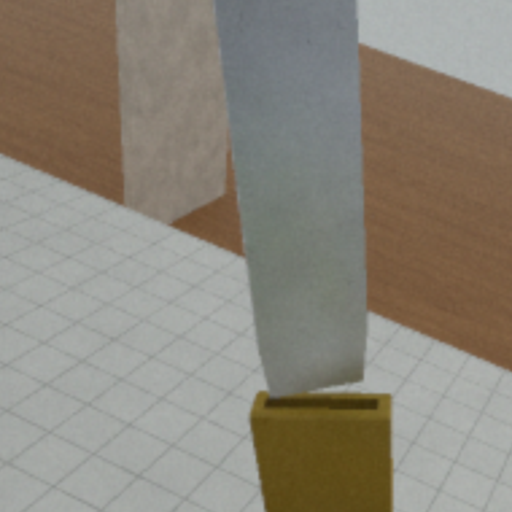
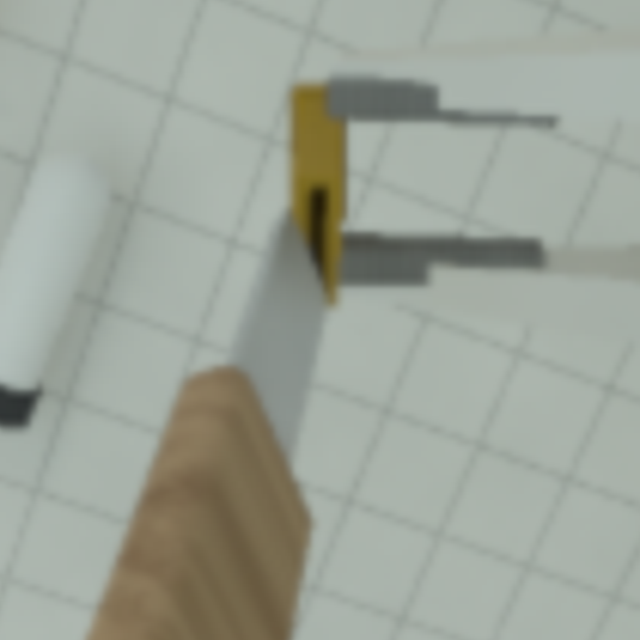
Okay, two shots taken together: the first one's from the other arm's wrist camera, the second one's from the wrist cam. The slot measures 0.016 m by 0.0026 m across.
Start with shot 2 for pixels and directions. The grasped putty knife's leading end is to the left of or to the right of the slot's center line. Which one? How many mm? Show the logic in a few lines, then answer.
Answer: Tip at x=305, y=251, slot at x=317, y=243
Gap along the axis ≈ 1.3 mm
Pushed straight in, it lands at x=305, y=248
Its miss has a component of 12.6 px to the left
Scale that way ≈ 7.15 px/mm
Offset = 12.6 / 7.15 = 1.8 mm
So: 1.8 mm left
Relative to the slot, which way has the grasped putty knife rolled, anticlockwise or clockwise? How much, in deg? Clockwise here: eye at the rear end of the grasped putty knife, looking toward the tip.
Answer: 23° anticlockwise
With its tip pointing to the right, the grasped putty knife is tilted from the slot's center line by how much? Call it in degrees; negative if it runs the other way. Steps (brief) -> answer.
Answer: Tip at x=305, y=251
50 mm back along its center line: x=260, y=413
If it were straight, that would be at x=300, y=412
The difference has a component of 39.7 px to the left
At about 8.83 px/mm, that's 39.7 / 8.83 = 4.5 mm
Its rear end leans asin(4.5 / 50) = 5° that way, so its tip points to the right
So: 5
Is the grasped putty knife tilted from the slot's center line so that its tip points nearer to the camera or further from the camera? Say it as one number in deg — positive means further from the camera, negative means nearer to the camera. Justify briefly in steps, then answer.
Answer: Tip at x=305, y=251
50 mm back along its center line: x=260, y=413
If it were straight, that would be at x=300, y=412
The difference has a component of 2.2 px further from the camera
At about 7.99 px/mm, that's 2.2 / 7.99 = 0.3 mm
Its rear end leans asin(0.3 / 50) = 0° that way
So: 0
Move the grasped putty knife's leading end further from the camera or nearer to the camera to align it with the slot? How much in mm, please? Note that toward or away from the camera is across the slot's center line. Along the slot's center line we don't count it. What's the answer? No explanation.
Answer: 0.8 mm nearer
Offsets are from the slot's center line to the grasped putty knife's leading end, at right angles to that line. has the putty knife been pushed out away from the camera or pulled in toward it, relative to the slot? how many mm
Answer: pushed out away from the camera, 0.8 mm
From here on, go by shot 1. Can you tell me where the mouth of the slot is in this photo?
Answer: x=321, y=403
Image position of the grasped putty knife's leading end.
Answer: x=317, y=388
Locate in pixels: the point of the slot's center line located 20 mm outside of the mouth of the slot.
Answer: x=309, y=271
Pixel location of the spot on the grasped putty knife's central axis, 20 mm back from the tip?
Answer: x=305, y=249
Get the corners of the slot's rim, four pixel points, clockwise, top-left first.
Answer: x=266, y=397, x=378, y=398, x=377, y=409, x=263, y=407
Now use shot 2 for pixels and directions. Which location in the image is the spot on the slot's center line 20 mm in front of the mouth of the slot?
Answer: x=317, y=299
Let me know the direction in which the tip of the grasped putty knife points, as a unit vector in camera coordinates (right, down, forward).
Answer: [0.11, -0.57, 0.82]
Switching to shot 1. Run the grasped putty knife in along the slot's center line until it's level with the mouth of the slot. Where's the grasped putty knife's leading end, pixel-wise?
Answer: x=317, y=395
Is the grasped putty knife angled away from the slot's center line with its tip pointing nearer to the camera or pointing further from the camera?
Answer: nearer
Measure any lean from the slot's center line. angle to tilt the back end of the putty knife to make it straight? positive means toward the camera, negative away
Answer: +5°
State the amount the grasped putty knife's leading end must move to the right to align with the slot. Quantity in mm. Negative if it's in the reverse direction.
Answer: 0.4
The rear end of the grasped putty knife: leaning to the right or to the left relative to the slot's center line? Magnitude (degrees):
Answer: 1° right
